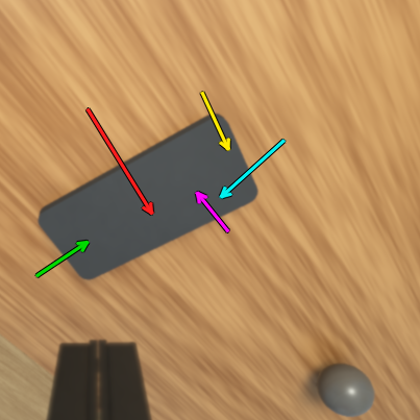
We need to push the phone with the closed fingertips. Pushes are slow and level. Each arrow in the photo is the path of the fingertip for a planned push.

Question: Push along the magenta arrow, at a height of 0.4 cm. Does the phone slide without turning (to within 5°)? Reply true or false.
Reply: false
